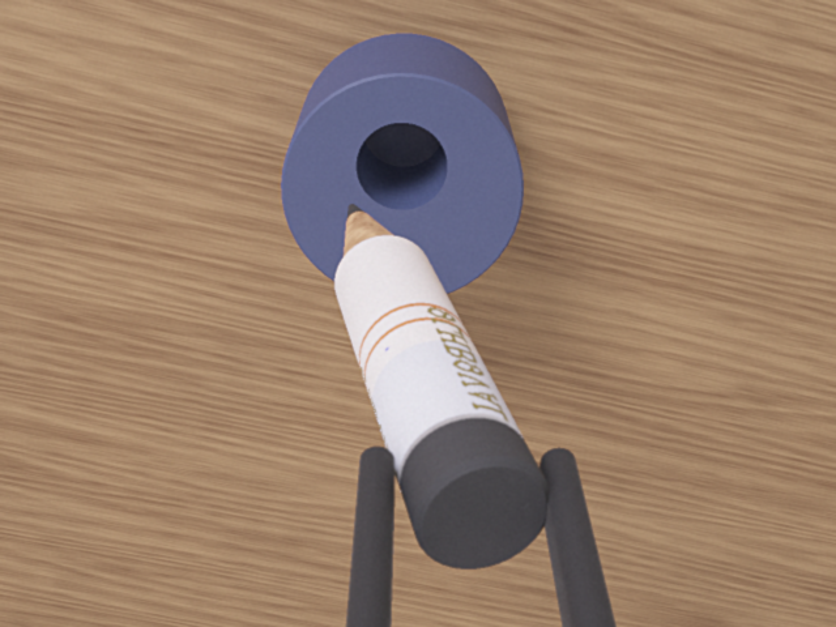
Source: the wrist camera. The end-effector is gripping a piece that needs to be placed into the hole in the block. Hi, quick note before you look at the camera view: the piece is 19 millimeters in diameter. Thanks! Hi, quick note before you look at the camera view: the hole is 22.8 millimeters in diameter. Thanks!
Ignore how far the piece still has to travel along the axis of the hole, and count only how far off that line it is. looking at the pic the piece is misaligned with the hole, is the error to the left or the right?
to the left
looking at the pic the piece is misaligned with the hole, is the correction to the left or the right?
to the right
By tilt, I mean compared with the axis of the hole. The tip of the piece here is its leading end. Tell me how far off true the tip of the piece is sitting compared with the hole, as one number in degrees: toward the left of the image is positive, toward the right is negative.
12°
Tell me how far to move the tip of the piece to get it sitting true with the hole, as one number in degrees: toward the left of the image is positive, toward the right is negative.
-12°
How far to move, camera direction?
1.6 mm toward the camera.
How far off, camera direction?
1.6 mm too far from the camera.
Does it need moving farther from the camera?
No.
